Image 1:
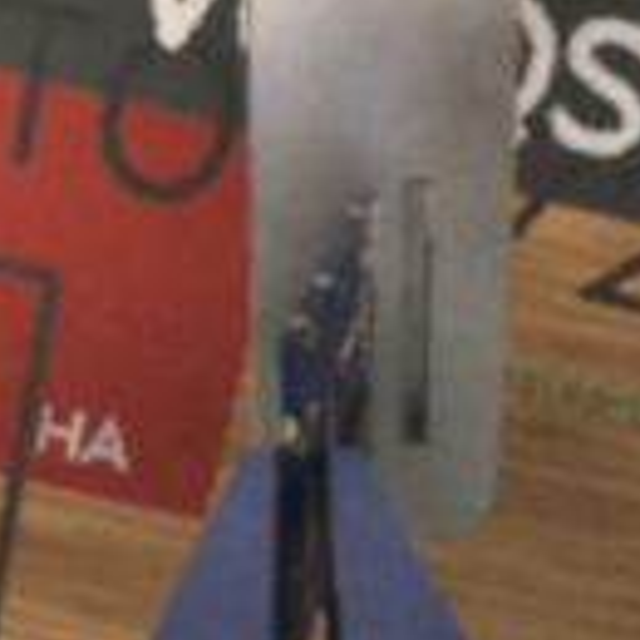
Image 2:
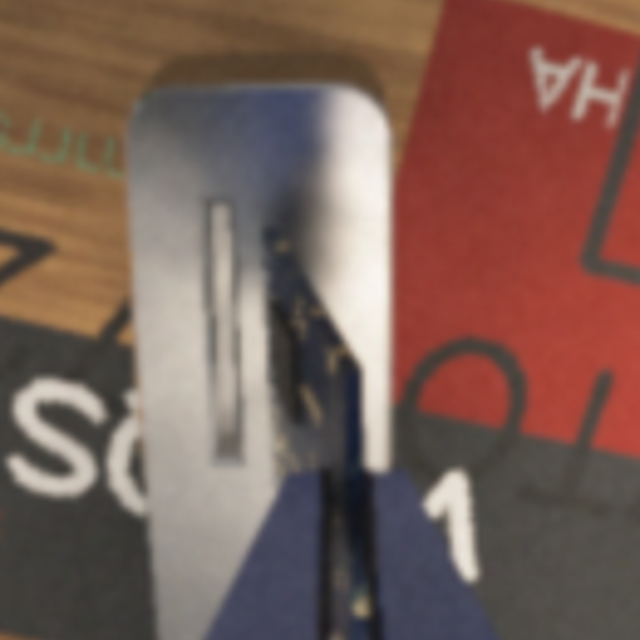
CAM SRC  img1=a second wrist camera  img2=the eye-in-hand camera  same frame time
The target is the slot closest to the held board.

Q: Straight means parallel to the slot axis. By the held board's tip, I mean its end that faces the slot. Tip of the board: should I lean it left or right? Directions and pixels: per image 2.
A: Right.
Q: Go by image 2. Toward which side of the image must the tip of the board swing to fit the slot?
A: Right
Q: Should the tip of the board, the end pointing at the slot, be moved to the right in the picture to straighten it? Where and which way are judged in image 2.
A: Yes
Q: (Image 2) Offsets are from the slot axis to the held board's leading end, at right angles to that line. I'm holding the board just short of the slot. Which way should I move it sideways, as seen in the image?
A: Left.
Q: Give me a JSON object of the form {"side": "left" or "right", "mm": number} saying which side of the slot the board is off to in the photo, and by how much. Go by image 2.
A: {"side": "right", "mm": 5.4}
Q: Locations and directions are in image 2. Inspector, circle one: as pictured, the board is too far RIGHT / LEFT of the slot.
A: Right
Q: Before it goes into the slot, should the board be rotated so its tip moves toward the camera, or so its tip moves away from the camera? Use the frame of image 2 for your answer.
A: It should be rotated so its tip moves toward the camera.
